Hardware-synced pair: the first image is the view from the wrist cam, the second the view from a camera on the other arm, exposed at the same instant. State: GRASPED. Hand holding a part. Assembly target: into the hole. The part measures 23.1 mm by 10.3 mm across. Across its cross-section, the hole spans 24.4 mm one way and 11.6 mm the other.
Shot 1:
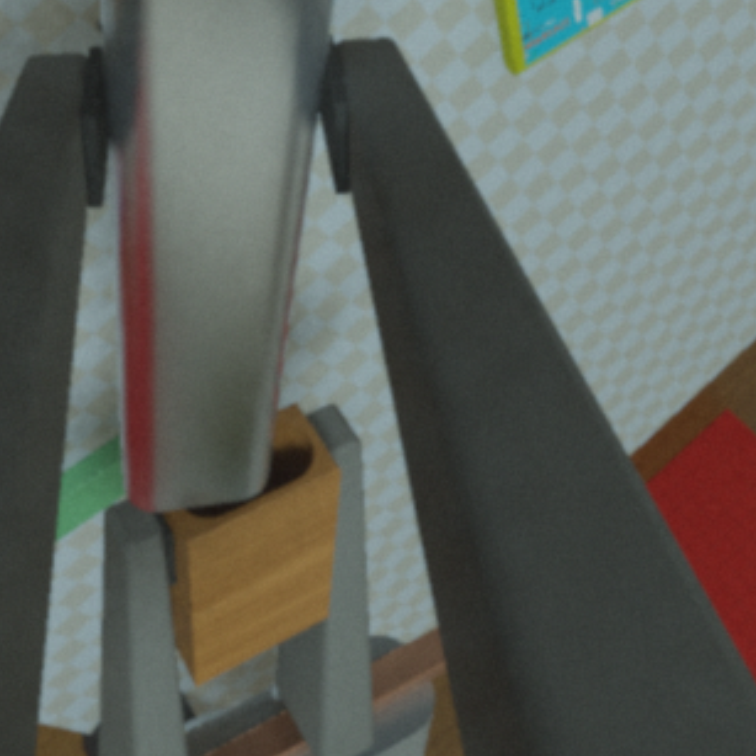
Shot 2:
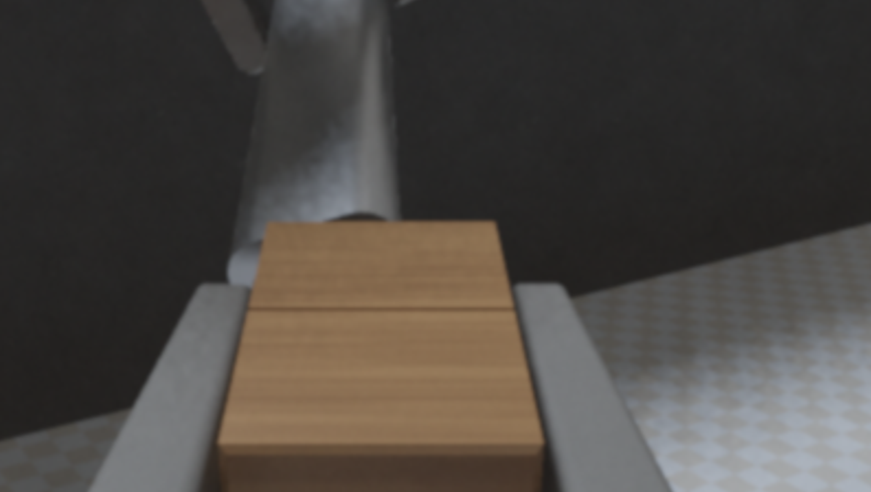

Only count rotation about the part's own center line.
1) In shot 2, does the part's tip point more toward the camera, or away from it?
Toward

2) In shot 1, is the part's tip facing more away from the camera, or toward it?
Away

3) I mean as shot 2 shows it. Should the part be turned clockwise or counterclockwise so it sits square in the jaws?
Counterclockwise

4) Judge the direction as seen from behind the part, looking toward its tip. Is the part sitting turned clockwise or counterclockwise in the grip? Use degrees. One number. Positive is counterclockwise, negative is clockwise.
6
